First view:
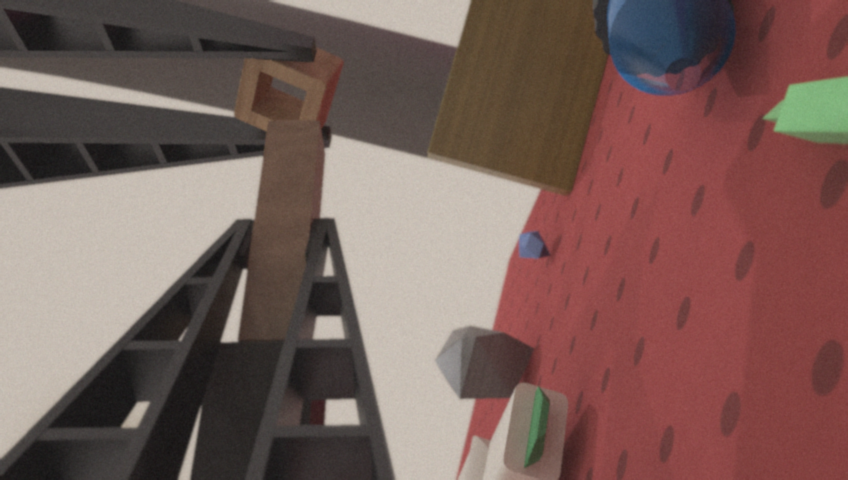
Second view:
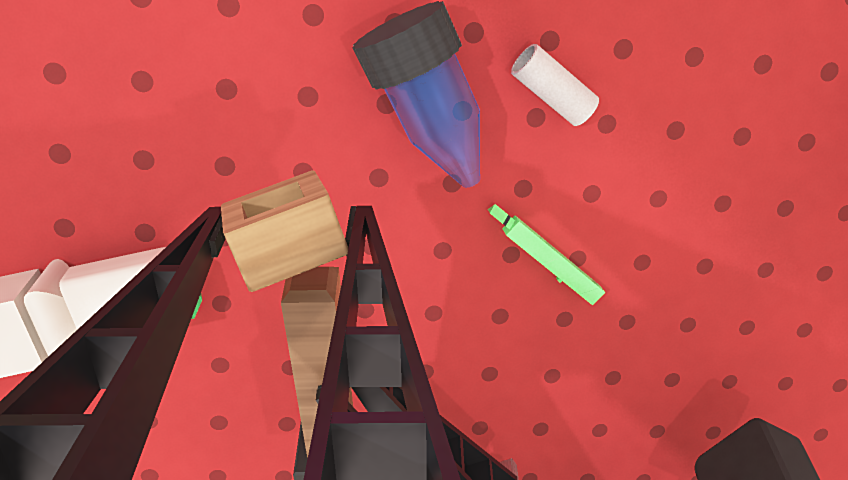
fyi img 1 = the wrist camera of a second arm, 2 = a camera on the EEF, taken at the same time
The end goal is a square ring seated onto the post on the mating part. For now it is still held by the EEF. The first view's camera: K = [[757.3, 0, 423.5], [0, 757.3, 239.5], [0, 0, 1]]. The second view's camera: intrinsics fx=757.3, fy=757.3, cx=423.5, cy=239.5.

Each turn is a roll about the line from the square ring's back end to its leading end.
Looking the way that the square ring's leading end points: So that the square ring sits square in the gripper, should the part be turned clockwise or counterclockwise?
Clockwise
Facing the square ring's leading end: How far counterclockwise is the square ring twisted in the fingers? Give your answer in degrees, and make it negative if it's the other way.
-16.5
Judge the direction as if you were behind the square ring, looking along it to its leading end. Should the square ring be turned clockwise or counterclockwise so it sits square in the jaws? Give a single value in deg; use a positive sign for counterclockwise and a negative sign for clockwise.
-16.5
